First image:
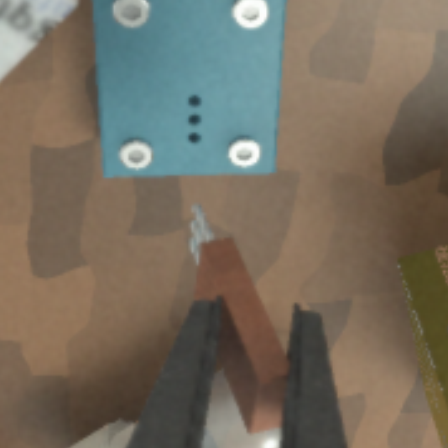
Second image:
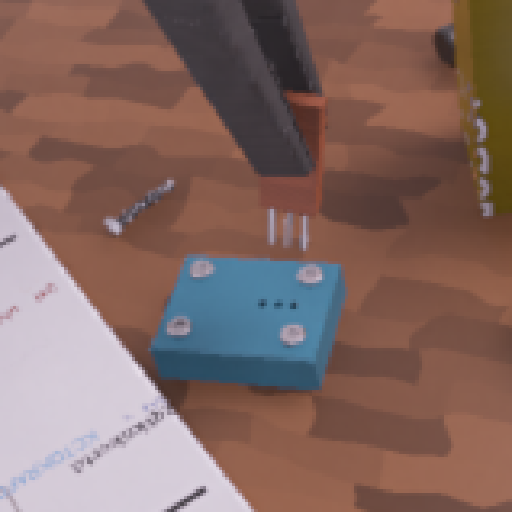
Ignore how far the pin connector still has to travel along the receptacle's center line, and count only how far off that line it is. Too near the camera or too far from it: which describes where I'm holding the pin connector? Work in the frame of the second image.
Too near the camera.

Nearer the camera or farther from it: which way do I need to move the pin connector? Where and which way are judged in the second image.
Farther from it.

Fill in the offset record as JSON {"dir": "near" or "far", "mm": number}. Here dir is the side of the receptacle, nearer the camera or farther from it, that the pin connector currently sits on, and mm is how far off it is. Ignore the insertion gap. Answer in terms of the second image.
{"dir": "near", "mm": 3}

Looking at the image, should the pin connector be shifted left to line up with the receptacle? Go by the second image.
Yes

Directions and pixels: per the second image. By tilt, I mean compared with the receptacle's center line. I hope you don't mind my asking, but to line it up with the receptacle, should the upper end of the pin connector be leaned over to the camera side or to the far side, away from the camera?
Camera side

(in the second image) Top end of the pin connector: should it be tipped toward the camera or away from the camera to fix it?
toward

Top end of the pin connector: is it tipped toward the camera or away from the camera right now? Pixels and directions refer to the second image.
away

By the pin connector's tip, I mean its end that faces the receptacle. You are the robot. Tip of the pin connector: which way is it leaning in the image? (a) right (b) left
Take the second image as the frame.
b
